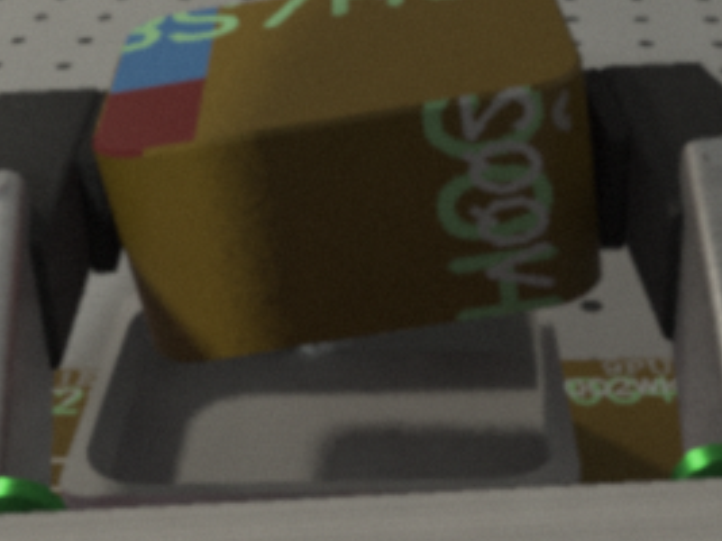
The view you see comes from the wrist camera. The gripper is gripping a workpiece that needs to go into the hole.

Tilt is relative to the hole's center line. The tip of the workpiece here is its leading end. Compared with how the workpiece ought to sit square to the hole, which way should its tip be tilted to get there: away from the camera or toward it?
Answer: Toward it
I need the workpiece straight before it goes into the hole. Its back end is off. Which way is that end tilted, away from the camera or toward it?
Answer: Toward the camera.
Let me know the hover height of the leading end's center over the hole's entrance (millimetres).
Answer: 11
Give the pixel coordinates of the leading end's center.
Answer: (372, 247)
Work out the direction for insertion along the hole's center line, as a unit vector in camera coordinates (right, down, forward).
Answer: [0.03, 0.88, 0.46]
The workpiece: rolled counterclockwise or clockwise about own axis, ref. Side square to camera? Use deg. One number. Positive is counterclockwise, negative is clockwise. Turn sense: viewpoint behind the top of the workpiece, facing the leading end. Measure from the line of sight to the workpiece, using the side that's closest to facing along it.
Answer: -4
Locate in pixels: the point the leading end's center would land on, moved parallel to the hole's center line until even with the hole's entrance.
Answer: (376, 341)
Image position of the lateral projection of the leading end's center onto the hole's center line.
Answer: (321, 280)
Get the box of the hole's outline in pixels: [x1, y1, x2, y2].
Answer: [73, 288, 565, 485]
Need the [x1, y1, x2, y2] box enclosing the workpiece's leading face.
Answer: [154, 145, 606, 370]
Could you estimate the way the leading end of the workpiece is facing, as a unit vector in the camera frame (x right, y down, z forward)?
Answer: [0.16, 0.85, 0.50]
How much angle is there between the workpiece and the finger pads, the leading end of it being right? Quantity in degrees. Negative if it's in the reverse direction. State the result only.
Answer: +8
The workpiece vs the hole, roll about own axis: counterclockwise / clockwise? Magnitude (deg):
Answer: 3° counterclockwise
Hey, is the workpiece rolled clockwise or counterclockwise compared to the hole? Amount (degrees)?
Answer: 3° counterclockwise
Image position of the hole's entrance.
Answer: (327, 377)
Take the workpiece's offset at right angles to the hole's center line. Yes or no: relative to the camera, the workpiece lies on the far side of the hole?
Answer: Yes
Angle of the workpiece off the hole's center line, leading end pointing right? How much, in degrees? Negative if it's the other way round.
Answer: +8
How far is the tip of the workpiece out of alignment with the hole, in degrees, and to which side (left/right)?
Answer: 8 degrees, right
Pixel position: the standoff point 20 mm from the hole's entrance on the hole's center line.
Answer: (315, 187)
